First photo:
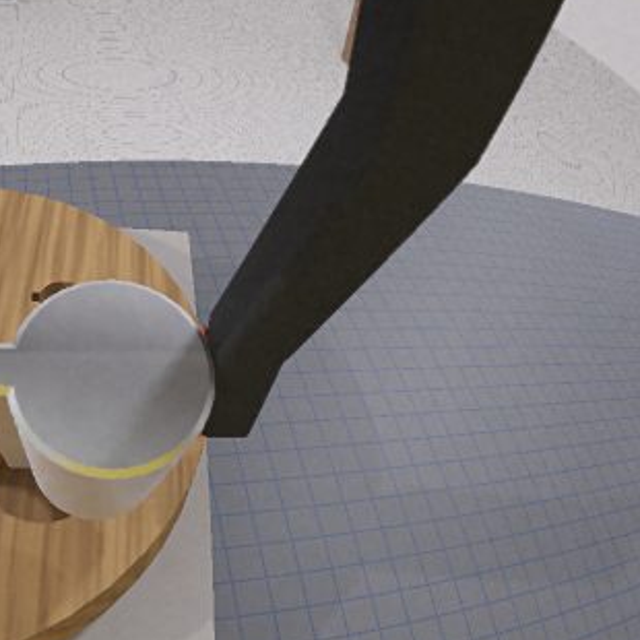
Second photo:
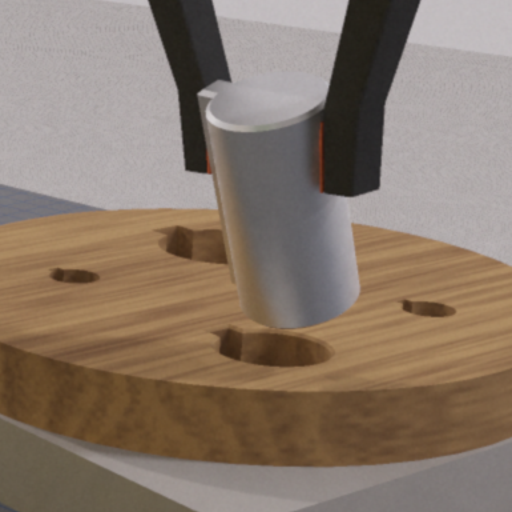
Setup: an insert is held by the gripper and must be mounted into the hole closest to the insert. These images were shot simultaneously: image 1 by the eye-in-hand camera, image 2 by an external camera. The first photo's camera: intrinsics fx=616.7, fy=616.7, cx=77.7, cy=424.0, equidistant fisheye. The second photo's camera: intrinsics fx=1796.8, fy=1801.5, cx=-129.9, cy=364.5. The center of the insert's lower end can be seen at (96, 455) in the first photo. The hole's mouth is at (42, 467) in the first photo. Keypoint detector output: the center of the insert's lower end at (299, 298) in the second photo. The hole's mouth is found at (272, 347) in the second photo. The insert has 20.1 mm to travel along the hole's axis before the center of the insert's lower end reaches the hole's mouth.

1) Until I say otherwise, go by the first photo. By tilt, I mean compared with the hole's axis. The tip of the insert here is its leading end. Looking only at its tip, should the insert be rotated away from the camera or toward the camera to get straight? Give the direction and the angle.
Toward the camera, 20.1°

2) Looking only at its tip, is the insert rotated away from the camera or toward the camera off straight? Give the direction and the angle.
Away from the camera, 20.1°

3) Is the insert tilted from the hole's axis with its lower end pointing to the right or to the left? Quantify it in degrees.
0.2° right

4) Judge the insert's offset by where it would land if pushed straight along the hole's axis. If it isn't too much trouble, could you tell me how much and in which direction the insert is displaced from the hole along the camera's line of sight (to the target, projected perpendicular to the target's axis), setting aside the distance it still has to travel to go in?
8.5 mm toward the camera

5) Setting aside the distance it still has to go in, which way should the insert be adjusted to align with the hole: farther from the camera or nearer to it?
Farther

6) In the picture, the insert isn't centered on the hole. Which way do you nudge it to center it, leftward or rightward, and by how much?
Leftward, 14.6 mm
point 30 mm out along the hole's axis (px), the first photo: (38, 406)
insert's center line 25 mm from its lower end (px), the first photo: (100, 431)
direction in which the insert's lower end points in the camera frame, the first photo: [-0.01, 0.25, 0.97]
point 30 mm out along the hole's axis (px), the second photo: (280, 249)
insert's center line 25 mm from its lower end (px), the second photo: (287, 223)
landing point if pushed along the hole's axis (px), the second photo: (293, 365)
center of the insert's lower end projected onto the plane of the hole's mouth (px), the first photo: (94, 492)

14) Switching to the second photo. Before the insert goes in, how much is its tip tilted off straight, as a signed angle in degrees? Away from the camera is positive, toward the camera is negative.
+16.2°

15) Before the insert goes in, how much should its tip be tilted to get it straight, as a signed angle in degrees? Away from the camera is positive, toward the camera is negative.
-16.2°
